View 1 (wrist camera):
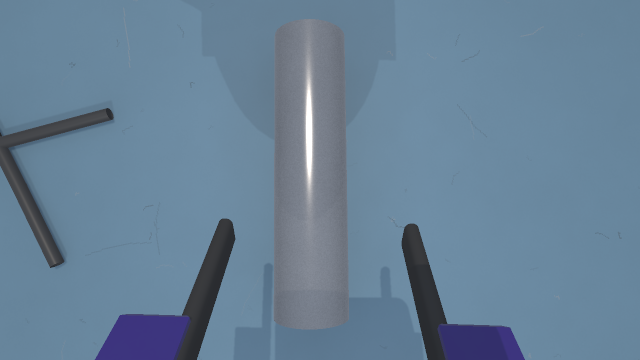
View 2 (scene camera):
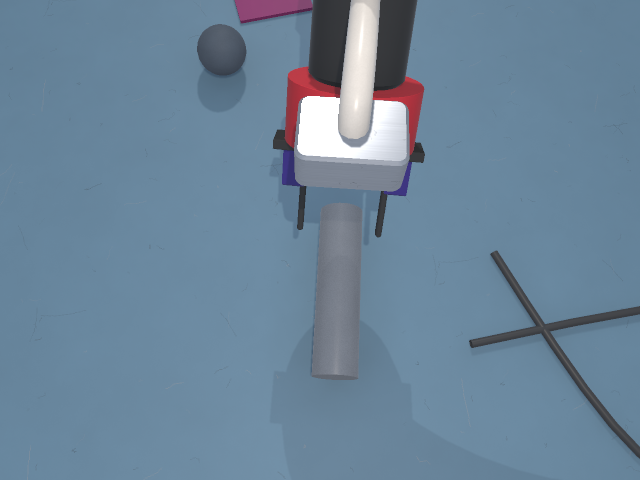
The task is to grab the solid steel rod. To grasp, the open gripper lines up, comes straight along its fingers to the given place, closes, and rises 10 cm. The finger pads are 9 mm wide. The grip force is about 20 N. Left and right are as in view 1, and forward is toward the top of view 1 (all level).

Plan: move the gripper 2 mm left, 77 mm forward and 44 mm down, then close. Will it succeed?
No.

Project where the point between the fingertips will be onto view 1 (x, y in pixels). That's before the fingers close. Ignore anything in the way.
(314, 44)

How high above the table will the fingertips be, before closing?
29 mm

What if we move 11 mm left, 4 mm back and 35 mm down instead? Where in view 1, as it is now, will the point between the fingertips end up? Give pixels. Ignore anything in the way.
(290, 237)

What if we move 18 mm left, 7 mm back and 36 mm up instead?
(210, 279)

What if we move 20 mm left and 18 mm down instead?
(258, 228)

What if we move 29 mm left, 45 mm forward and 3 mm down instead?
(221, 79)

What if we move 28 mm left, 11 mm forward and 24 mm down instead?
(239, 197)

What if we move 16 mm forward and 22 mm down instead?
(320, 181)
